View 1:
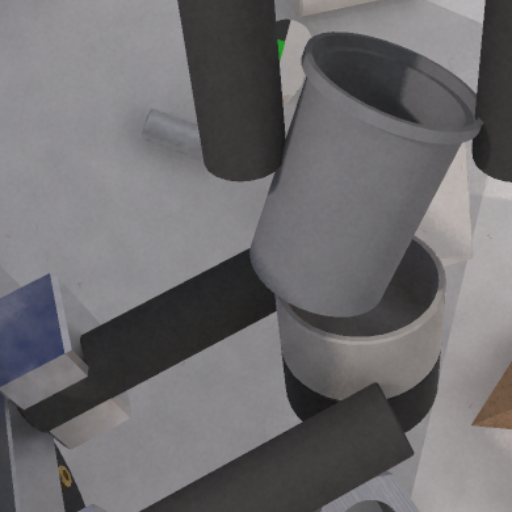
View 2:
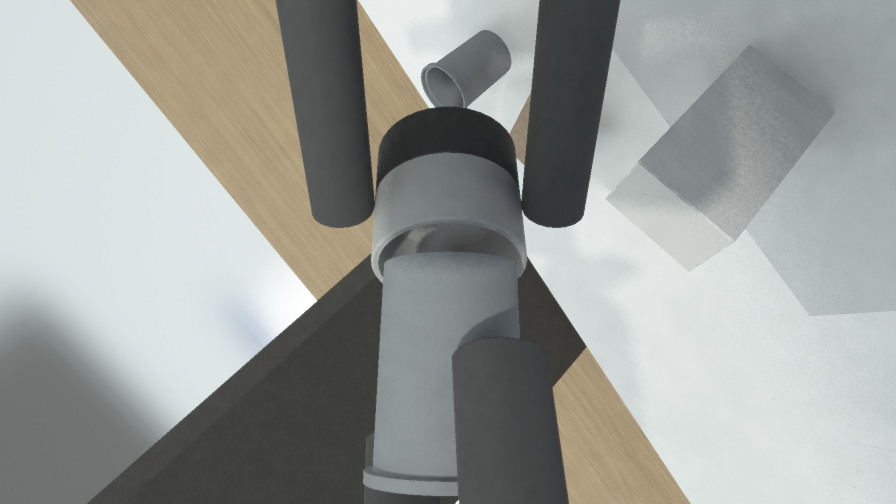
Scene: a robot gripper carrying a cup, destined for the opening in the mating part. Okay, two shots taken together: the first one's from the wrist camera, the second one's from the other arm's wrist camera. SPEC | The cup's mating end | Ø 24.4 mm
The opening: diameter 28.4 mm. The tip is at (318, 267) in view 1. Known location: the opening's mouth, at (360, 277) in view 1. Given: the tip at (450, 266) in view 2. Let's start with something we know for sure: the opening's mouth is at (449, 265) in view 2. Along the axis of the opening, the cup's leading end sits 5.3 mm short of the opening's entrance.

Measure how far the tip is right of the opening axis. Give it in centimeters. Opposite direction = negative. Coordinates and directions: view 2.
0.02
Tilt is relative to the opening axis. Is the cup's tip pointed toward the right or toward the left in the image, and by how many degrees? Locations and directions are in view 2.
Toward the right, 2°
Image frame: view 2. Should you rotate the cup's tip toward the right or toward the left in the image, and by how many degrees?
Toward the left, 2°
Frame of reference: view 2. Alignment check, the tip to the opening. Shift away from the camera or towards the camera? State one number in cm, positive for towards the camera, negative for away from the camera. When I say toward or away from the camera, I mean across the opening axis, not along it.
-0.78
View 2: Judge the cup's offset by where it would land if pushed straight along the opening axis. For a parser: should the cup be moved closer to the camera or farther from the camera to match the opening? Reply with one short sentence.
It should be moved farther from the camera.
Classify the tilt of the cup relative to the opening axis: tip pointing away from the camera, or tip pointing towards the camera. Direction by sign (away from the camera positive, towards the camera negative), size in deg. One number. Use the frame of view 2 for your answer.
-22
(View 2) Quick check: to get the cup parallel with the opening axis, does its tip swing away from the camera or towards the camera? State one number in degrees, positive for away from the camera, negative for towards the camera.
22
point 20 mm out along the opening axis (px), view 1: (358, 190)
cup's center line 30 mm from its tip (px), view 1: (379, 121)
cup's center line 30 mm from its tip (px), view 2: (449, 435)
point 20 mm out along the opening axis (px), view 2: (451, 358)
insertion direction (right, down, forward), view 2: [-0.02, -0.82, 0.57]
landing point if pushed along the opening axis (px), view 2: (450, 243)
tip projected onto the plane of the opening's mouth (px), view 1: (319, 289)
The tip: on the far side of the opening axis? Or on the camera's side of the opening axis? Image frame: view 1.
camera's side
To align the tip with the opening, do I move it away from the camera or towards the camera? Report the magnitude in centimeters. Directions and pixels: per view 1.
away, 0.26 cm
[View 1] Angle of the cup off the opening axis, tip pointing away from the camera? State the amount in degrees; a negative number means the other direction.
-6
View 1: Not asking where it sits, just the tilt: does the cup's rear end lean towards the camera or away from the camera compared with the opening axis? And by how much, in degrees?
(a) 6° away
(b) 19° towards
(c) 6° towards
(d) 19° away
a
